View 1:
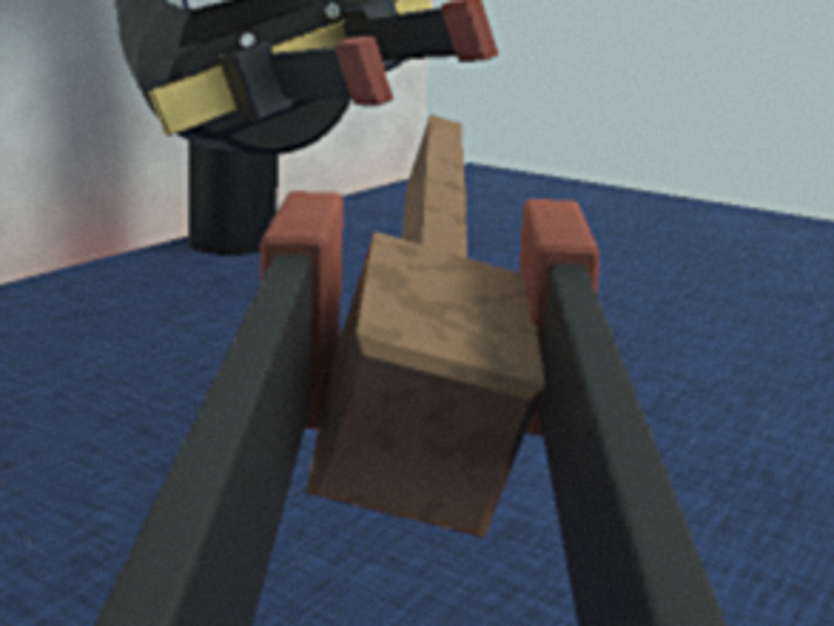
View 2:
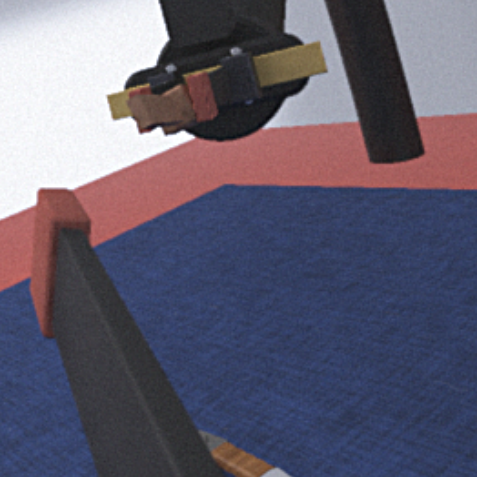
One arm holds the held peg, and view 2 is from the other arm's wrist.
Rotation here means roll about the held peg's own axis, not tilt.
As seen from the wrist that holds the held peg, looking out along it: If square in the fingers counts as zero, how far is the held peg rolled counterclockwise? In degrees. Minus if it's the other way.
-15.2
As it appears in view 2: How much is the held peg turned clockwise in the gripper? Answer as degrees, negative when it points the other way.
-15.2
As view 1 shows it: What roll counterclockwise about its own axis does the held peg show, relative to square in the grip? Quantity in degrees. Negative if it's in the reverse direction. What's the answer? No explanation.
-15.2
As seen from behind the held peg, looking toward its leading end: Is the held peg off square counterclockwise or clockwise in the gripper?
Clockwise
